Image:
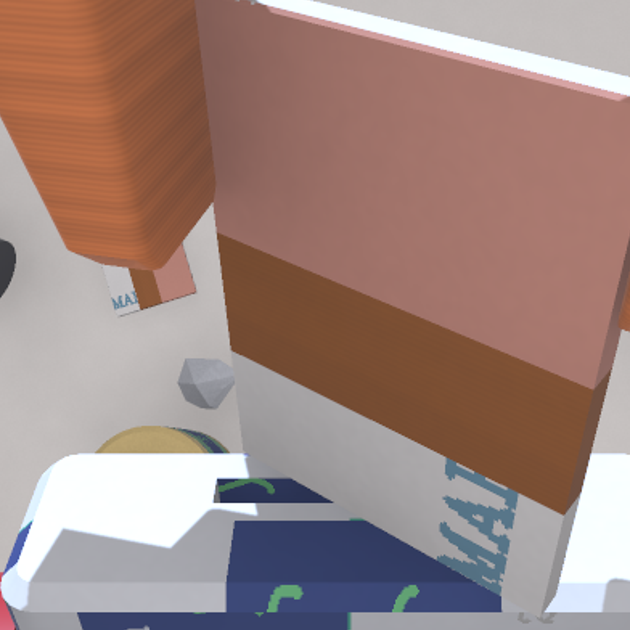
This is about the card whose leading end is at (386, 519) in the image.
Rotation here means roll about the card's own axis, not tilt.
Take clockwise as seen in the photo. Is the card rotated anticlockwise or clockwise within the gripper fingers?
Clockwise

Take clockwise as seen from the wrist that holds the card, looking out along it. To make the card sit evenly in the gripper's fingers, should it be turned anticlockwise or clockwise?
Anticlockwise

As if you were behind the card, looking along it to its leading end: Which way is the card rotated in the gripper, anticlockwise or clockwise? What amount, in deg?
Clockwise, 24 degrees

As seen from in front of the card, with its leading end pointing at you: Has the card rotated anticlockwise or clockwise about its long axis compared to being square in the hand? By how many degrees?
Anticlockwise, 24 degrees
